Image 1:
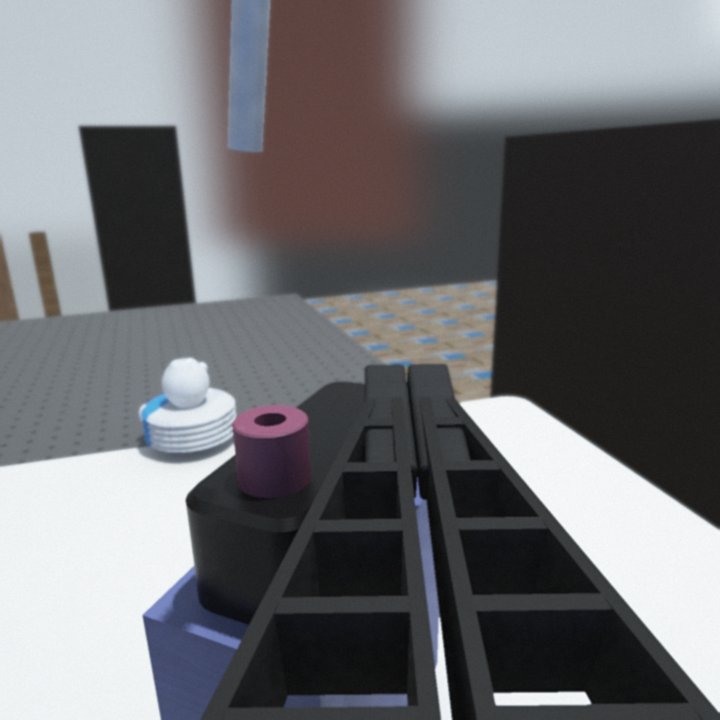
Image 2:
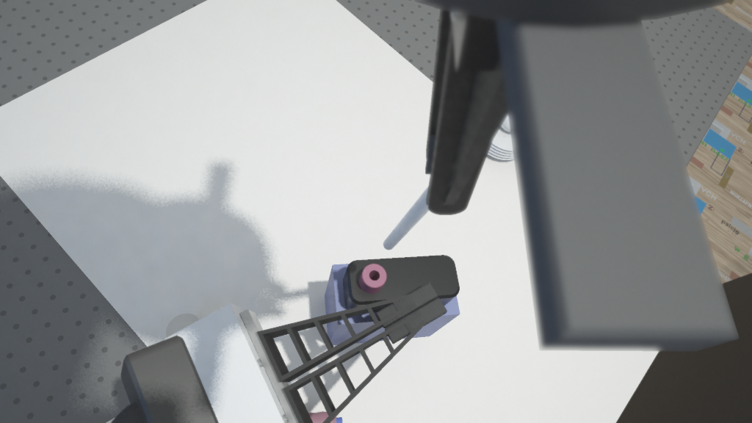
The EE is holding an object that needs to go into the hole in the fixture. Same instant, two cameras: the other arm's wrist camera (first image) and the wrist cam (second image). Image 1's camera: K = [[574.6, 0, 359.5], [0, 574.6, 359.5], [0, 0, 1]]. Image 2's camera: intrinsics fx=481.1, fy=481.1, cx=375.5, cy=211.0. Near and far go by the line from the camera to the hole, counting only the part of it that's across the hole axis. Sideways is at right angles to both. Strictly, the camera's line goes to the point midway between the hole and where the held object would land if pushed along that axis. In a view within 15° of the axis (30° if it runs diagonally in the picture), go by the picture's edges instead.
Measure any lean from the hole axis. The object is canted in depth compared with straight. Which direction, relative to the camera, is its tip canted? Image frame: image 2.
Away from the camera
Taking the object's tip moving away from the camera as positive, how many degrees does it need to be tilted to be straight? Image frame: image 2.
-10°
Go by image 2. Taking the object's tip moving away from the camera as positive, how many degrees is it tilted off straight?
10°
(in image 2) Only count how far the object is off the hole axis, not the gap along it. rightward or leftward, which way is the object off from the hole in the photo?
leftward
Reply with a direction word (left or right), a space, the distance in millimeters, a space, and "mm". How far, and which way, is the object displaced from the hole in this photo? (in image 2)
left 1 mm
